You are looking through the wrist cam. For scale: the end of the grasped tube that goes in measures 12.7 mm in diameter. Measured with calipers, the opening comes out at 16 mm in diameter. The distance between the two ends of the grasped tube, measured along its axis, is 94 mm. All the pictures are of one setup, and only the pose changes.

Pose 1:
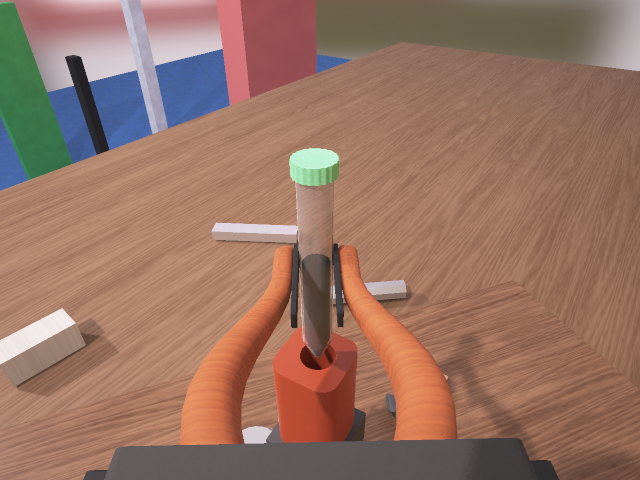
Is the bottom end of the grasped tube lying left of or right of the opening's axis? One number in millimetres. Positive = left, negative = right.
0.0

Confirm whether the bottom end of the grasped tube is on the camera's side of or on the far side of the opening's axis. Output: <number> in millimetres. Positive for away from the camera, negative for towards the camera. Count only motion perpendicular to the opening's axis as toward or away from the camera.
0.0
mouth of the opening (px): (317, 355)
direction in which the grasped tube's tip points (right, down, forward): [0.01, 0.82, 0.57]

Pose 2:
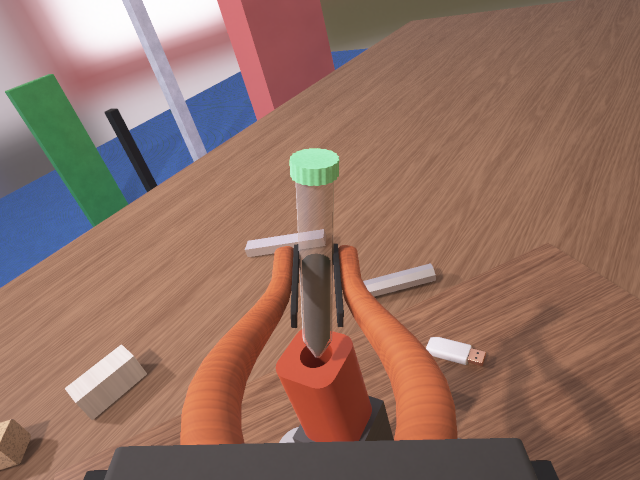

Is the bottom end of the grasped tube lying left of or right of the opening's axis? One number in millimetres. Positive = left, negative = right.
-0.6

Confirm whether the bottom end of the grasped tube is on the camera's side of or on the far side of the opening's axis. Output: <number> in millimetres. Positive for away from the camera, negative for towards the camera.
-10.2
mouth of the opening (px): (316, 354)
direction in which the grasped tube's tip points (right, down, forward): [0.01, 0.82, 0.57]

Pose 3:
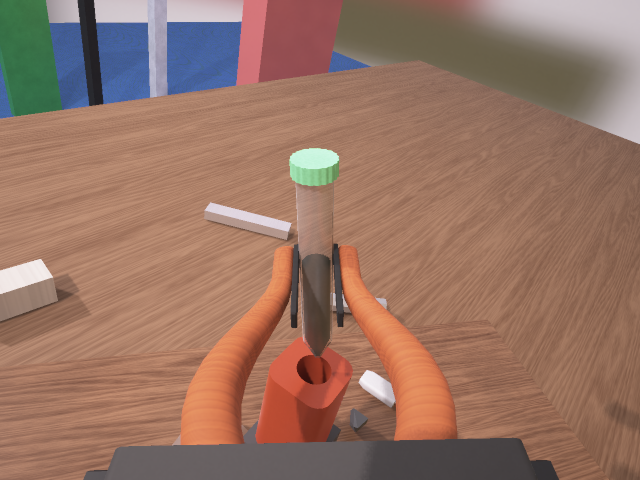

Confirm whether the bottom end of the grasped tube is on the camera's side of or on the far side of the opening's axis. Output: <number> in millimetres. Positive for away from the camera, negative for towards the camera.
2.0
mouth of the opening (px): (314, 369)
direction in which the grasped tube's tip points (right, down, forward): [0.01, 0.82, 0.57]

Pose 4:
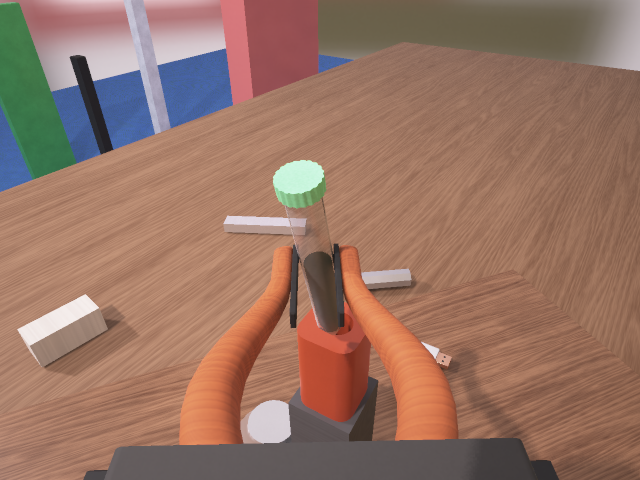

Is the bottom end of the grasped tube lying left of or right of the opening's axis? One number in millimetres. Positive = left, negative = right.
1.9

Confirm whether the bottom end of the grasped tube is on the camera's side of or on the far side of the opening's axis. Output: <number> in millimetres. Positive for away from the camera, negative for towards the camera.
-11.7
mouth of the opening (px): (337, 323)
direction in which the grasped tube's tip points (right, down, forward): [0.14, 0.66, 0.74]

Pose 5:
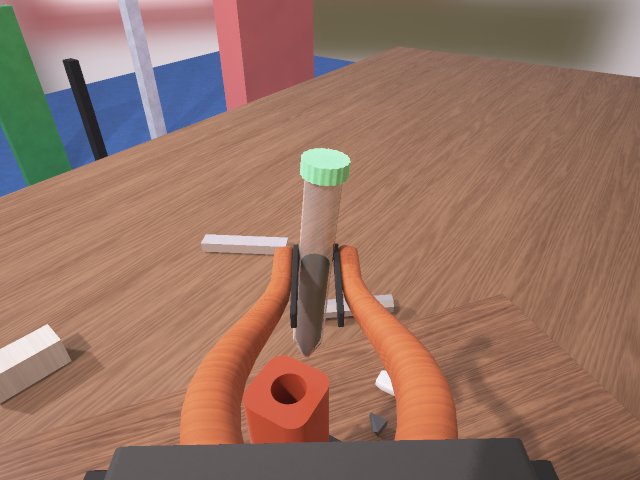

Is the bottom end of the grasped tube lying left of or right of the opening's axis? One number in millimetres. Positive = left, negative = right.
-8.5

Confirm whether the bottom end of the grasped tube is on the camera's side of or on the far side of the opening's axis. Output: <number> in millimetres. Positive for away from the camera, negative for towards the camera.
8.0
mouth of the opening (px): (288, 388)
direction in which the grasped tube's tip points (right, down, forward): [-0.08, 0.82, 0.57]

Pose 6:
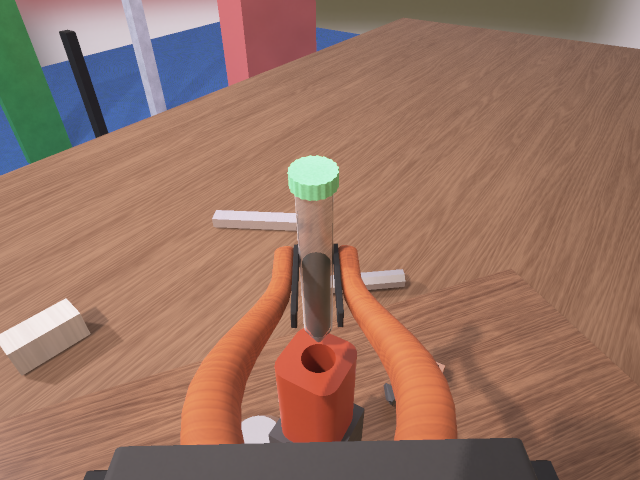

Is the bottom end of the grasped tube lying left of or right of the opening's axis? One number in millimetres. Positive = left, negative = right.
-0.2

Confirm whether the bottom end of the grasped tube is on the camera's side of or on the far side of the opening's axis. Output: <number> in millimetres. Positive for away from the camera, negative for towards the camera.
5.8
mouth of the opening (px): (318, 357)
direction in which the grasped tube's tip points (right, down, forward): [0.02, 0.71, 0.70]
